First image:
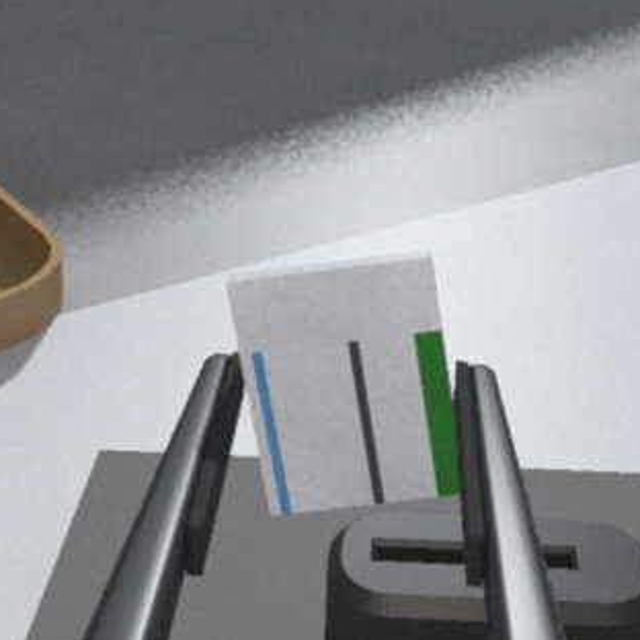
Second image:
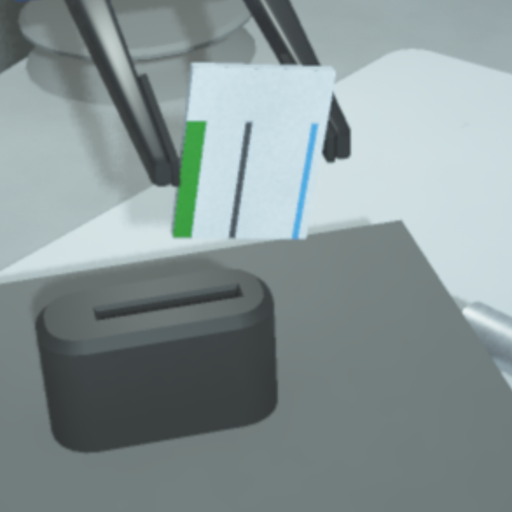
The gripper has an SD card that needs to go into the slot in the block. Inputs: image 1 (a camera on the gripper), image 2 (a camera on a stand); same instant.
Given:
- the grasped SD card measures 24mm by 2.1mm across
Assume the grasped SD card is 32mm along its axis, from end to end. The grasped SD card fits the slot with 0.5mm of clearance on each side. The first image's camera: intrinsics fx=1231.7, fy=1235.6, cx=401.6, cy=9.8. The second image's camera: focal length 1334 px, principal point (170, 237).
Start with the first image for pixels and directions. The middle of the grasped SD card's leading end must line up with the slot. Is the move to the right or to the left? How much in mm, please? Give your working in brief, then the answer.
Leading end at (368, 500), slot at (474, 553)
Gap along the axis ≈ 9.3 mm
Pushed straight in, it lands at (365, 564)
Its miss has a component of 107.9 px to the left
Scale that way ≈ 7.95 px/mm
Offset = 107.9 / 7.95 = 13.6 mm
Final answer: right, 13.6 mm
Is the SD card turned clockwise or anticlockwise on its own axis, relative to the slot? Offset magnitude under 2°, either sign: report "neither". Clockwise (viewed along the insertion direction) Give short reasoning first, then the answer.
Across its leading end, its midline runs from (271, 511) to (465, 489)
Matched to the slot, that would run from (271, 511) to (465, 489)
So it's rolled about 0°
Final answer: neither
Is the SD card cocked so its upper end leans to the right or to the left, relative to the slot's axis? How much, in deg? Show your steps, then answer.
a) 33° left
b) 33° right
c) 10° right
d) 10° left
Leading end at (368, 500)
30 mm back along its center line: (331, 281)
If it were straight, that would be at (378, 279)
The difference has a component of 46.8 px to the left
At about 8.59 px/mm, that's 46.8 / 8.59 = 5.4 mm
Its upper end leans asin(5.4 / 30) = 10° that way, so its leading end points to the right
Final answer: d
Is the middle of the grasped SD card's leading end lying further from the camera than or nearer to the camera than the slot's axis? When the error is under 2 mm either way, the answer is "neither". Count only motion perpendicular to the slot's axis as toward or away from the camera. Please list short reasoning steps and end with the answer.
The first image: leading end at (368, 500), slot at (474, 553)
The second image: leading end at (238, 236), slot at (168, 301)
Let g be the gap along the axis, d the offset away from the first image's camera, and s the offset to the right in the first image
s ≈ -13.6 mm
In the first image it looks 4.5 mm out along the axis: 0.78 g + 0.63 d + 0.03 s = 4.5
In the second image it looks 10.3 mm out along the axis: 0.83 g - 0.56 d - 0.04 s = 10.3
Solving: g = 9.3 mm, d = -3.7 mm
Final answer: nearer
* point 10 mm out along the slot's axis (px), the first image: (479, 485)
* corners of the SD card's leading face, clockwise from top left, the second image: (170, 232), (302, 233), (305, 239), (172, 239)
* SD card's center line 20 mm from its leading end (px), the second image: (254, 133)
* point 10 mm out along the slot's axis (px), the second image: (163, 253)
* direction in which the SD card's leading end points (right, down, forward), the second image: [-0.11, 0.86, 0.49]
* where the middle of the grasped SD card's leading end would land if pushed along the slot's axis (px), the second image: (240, 280)
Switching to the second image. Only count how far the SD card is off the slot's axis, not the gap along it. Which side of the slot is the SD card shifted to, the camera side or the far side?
The far side, 5.0 mm.
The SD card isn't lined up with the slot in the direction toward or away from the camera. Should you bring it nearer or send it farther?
Nearer
